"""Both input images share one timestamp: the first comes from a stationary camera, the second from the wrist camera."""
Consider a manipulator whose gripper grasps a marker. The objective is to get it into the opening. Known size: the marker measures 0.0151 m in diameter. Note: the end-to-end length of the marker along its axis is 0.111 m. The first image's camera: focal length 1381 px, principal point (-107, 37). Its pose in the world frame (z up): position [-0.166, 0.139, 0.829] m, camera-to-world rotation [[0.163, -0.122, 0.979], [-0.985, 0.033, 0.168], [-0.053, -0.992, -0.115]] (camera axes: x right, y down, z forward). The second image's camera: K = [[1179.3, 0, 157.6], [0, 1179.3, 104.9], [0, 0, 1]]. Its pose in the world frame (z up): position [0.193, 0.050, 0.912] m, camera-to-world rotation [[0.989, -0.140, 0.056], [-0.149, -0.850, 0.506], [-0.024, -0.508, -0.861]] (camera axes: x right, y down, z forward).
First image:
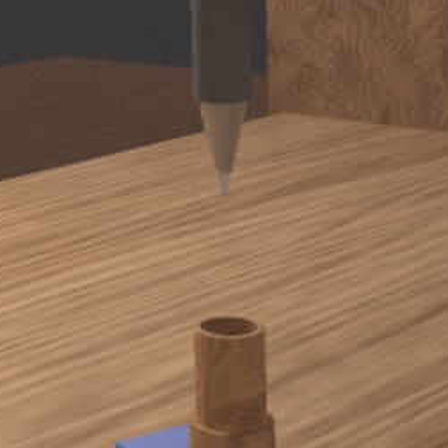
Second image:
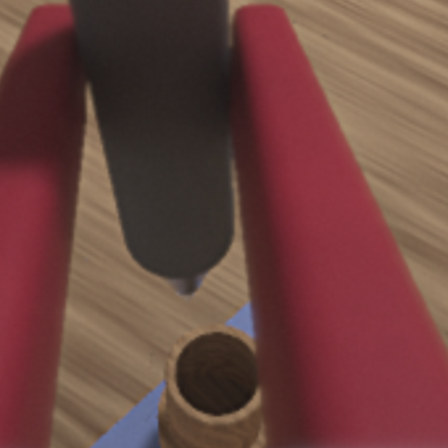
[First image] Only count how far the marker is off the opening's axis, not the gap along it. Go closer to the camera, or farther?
Farther.
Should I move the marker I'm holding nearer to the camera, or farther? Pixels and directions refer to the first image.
I should move it farther.
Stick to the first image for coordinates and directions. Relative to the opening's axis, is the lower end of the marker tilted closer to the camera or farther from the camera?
farther
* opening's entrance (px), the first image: (229, 326)
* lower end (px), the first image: (224, 194)
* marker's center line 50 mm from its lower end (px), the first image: (221, 9)
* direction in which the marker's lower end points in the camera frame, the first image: [0.05, 0.99, 0.16]
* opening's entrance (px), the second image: (217, 373)
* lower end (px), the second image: (187, 296)
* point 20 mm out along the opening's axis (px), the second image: (219, 335)
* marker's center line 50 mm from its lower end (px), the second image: (168, 144)
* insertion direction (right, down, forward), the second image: [0.02, 0.51, 0.86]
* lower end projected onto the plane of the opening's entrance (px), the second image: (188, 373)
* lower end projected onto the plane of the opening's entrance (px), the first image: (227, 332)
